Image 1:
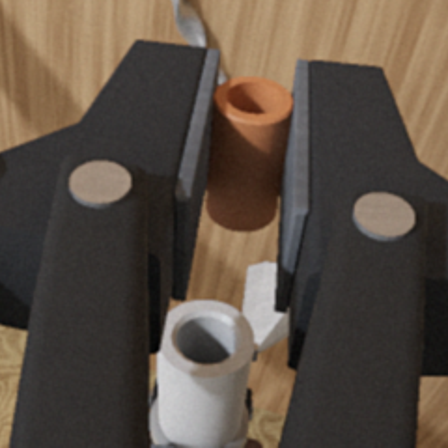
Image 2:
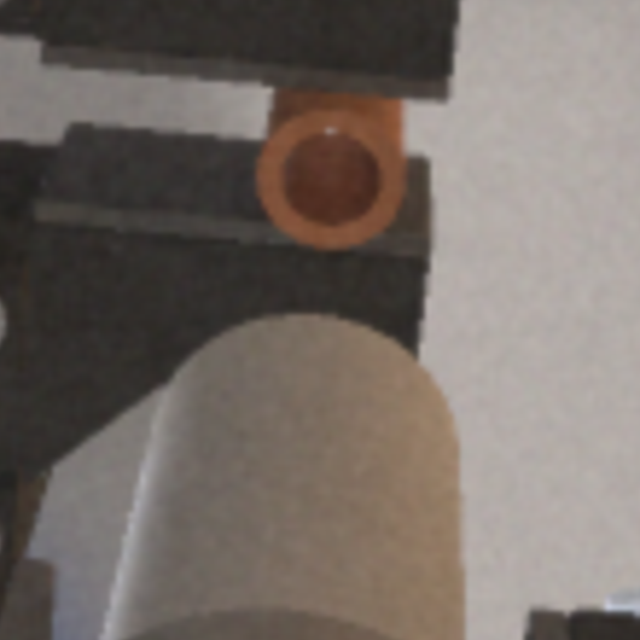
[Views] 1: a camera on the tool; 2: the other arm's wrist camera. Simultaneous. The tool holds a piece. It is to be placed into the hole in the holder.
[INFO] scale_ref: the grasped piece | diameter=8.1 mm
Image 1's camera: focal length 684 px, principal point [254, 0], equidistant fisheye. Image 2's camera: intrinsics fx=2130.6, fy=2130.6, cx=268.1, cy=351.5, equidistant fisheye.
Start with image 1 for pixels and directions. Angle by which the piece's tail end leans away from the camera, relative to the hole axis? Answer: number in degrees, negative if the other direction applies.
0

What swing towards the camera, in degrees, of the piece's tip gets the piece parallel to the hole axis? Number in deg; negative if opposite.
0

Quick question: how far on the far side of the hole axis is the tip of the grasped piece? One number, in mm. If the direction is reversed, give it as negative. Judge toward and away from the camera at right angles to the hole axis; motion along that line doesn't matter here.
-0.1

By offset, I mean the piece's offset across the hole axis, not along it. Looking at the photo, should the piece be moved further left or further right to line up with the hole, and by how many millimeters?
Further left, 2.7 mm

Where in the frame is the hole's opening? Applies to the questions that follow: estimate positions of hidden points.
[206, 337]

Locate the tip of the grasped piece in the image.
[241, 206]

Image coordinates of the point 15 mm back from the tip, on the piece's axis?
[253, 99]

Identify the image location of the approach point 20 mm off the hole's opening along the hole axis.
[213, 244]

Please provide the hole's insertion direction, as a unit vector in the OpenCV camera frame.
[-0.09, 0.88, 0.46]

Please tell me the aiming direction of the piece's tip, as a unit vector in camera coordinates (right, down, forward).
[-0.09, 0.88, 0.46]

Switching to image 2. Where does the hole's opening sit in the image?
[304, 455]

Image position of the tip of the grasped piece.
[331, 179]

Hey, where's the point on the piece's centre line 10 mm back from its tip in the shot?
[336, 120]

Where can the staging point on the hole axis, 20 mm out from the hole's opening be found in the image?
[322, 275]

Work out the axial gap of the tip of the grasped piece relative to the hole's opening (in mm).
27.0 mm

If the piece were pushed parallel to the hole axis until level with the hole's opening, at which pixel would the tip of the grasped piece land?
[309, 400]

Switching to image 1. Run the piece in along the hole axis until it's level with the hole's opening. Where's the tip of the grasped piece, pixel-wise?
[225, 340]
